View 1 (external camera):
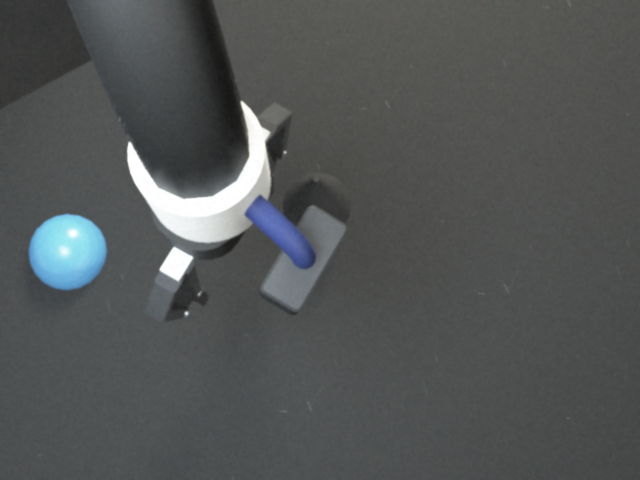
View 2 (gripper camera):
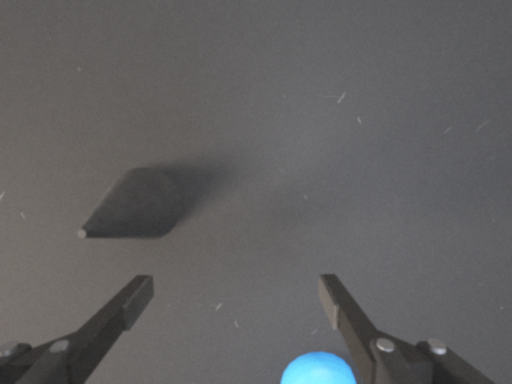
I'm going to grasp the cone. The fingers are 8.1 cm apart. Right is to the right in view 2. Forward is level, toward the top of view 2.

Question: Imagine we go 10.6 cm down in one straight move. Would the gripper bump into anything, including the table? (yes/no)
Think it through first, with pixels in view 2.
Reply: Path of the gripper's tip: (236, 285) to (245, 225)
Height above the table: 6.4 cm to -4.2 cm
After 6.4 cm, a finger hits the table at (297, 247).
Answer: yes
